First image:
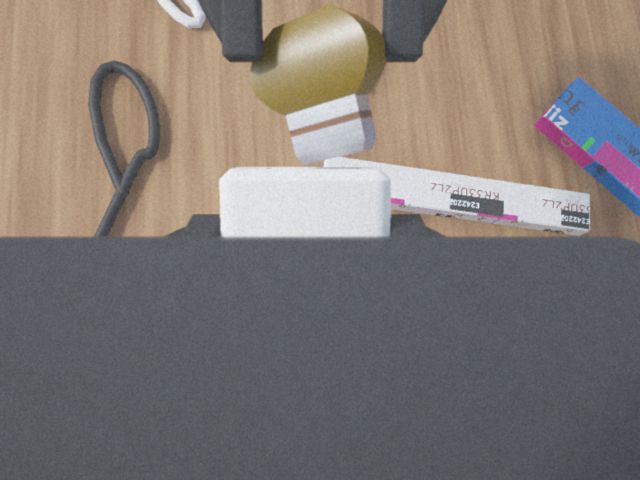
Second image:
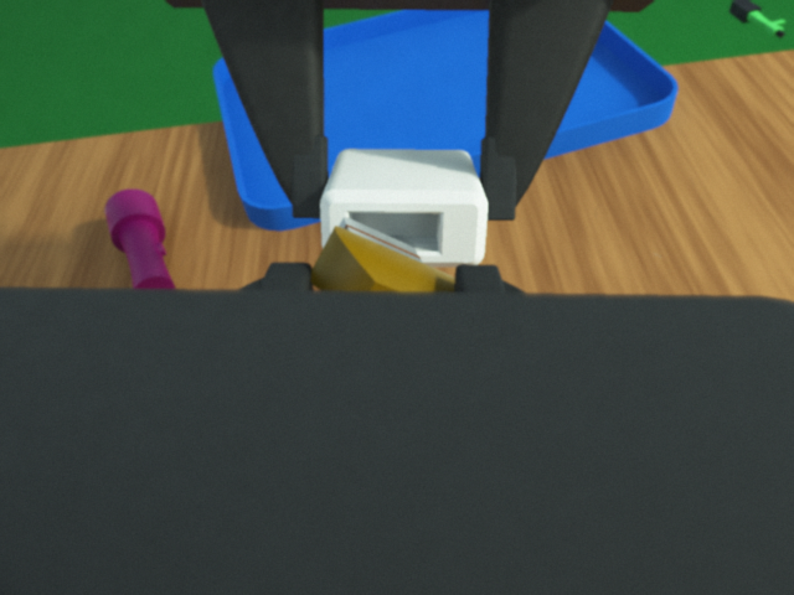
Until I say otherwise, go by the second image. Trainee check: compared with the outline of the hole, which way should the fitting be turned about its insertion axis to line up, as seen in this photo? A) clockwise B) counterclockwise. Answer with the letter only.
B
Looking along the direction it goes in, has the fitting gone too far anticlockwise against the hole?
No
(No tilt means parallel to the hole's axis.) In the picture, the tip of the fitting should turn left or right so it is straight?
right
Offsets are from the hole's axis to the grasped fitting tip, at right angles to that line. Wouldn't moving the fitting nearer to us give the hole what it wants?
Yes
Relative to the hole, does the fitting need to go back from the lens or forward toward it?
Forward toward the lens, 2 mm.
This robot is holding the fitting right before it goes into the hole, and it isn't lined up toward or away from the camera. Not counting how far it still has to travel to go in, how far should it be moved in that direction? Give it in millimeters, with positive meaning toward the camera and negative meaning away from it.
+2 mm
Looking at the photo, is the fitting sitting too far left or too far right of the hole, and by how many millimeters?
Too far left, 6 mm
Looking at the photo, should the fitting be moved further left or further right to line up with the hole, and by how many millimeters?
Further right, 6 mm
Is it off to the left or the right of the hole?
left
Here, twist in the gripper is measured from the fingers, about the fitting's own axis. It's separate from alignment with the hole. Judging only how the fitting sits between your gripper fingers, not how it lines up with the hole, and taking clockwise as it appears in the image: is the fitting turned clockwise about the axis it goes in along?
Yes
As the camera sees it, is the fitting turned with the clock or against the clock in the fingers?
with
